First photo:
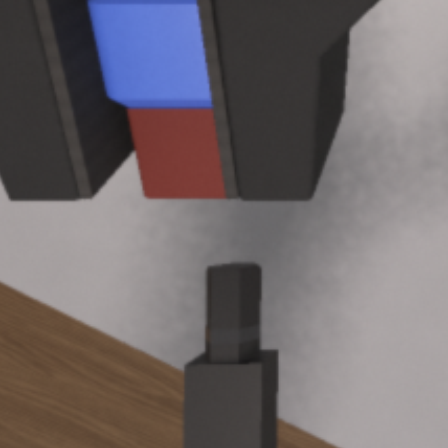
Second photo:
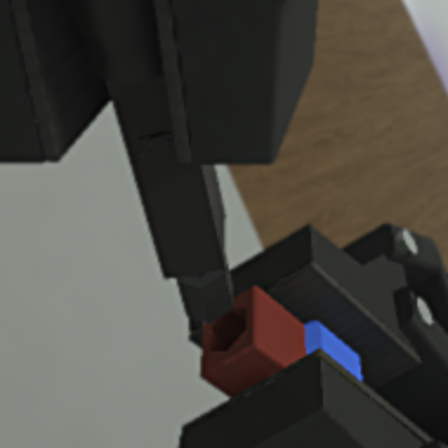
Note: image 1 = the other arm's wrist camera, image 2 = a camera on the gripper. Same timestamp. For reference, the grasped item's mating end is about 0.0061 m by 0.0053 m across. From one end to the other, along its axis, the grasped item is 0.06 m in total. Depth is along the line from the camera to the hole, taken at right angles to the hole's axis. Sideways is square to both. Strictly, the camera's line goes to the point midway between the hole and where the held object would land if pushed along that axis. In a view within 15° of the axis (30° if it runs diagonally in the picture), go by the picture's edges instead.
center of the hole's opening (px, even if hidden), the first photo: (202, 180)
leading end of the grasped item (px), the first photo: (233, 265)
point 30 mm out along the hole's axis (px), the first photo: (234, 383)
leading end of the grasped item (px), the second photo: (210, 303)
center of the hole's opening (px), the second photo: (227, 328)
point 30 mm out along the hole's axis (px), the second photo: (50, 194)
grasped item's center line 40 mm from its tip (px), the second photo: (138, 17)
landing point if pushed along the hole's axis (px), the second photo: (255, 337)
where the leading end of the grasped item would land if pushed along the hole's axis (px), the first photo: (224, 200)

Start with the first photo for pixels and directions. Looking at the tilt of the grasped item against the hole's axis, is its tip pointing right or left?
right

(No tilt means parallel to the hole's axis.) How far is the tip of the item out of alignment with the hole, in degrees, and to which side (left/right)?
9 degrees, right

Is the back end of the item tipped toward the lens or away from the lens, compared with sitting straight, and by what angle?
Toward the lens, 28°

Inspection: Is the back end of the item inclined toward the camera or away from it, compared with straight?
The back end is inclined 28° toward the camera.

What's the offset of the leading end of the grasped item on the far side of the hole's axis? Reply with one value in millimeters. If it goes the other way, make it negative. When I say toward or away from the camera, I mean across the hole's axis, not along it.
-5.4

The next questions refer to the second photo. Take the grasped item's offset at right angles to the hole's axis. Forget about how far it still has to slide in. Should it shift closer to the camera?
No

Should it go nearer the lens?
No
